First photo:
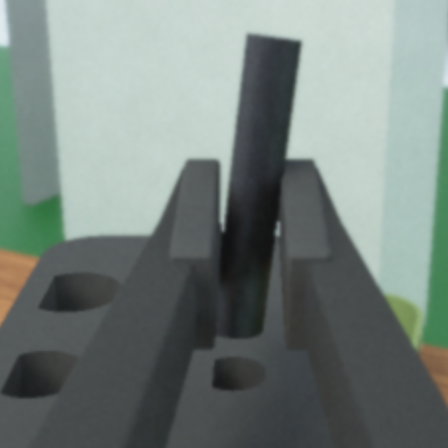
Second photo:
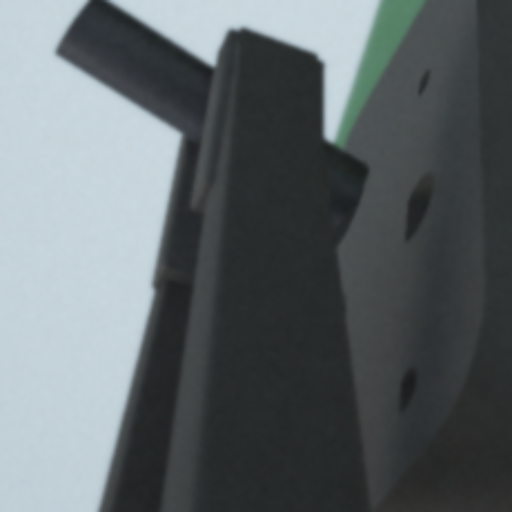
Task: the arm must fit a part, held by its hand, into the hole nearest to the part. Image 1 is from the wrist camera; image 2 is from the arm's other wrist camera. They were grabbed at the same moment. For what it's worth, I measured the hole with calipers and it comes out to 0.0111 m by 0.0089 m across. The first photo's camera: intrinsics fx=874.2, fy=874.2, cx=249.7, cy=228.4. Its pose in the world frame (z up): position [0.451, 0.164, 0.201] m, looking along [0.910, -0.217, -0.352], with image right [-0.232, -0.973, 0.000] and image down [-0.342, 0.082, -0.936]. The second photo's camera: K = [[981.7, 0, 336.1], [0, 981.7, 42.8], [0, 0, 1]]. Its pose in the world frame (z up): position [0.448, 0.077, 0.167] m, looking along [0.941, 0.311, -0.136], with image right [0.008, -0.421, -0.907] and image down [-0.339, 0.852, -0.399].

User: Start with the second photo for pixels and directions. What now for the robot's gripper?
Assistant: Swing the part's back end 9° down in the image, pivoting on its tip. Shift the part 0.23 cm up in the image and 0.23 cm farther from the camera. Then guide it straight in.
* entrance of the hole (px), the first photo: x=233, y=373
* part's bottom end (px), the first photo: x=230, y=326
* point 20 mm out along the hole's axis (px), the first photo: x=232, y=261
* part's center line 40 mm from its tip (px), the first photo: x=262, y=69
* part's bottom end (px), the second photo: x=349, y=196
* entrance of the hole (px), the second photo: x=416, y=207
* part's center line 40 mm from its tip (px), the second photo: x=106, y=43
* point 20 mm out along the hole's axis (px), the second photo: x=290, y=154
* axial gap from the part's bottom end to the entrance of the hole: 1.03 cm
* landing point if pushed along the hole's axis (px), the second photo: x=414, y=224
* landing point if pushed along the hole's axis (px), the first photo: x=230, y=383
